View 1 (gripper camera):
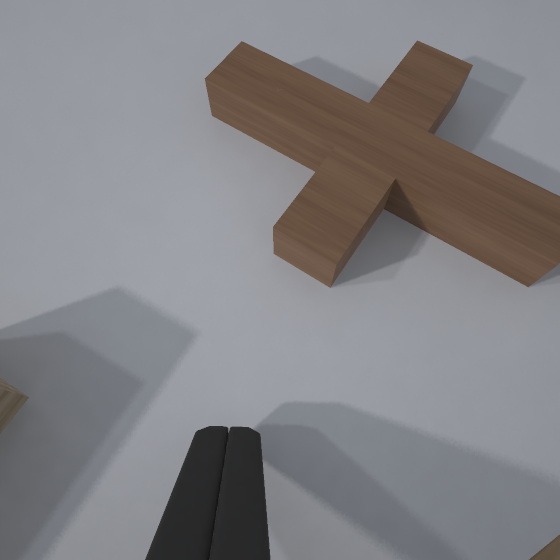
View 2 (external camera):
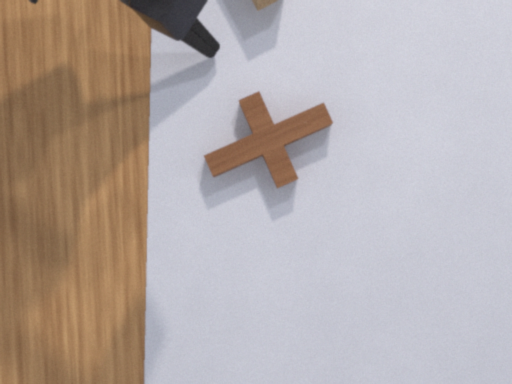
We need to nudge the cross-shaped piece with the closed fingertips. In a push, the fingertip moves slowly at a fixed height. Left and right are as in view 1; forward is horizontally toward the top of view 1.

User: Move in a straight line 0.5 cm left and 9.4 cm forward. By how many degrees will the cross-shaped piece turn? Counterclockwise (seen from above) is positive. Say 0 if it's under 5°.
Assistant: -13

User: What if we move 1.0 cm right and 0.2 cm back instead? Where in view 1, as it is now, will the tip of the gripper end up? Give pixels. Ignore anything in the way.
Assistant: (283, 450)

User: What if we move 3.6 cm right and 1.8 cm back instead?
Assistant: (433, 548)
